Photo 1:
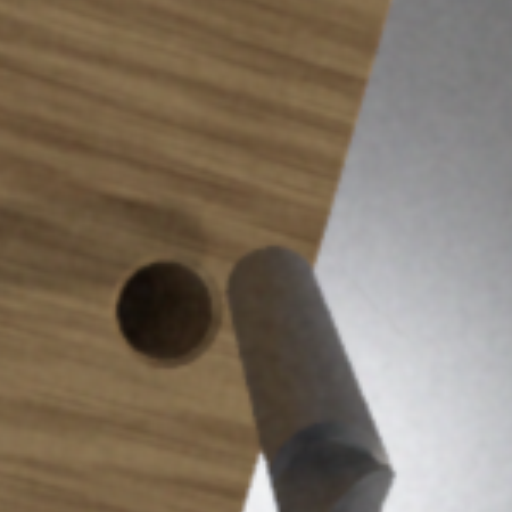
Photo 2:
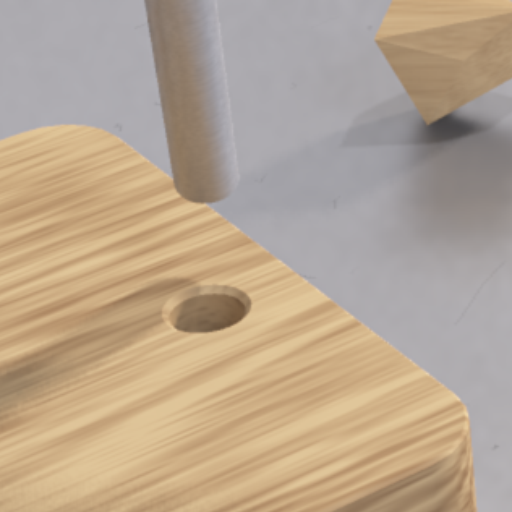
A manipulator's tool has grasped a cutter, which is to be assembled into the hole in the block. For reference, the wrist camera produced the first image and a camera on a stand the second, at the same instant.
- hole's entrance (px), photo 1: (166, 311)
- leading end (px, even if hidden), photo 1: (270, 287)
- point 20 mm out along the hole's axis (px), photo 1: (231, 330)
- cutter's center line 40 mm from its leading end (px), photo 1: (333, 485)
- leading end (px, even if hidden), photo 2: (206, 183)
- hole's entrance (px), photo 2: (206, 308)
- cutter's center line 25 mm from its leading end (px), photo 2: (183, 22)
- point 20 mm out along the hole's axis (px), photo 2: (183, 155)
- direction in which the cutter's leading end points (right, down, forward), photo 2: [0.00, 0.59, 0.81]
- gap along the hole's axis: 12.9 mm
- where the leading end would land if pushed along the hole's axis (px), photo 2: (221, 280)
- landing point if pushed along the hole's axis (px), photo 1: (225, 278)
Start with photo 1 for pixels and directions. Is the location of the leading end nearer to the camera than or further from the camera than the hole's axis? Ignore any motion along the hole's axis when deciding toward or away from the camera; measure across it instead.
further
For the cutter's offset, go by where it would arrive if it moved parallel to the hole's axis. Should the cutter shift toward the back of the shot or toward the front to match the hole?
Toward the front
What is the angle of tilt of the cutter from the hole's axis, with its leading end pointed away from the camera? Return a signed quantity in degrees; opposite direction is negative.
9
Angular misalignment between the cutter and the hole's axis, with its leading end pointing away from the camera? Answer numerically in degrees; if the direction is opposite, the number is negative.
9
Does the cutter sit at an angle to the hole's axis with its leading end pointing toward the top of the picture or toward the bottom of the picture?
up
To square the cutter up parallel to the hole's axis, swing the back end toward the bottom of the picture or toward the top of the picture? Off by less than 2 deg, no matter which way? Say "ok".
up
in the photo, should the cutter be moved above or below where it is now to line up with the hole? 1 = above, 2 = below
2
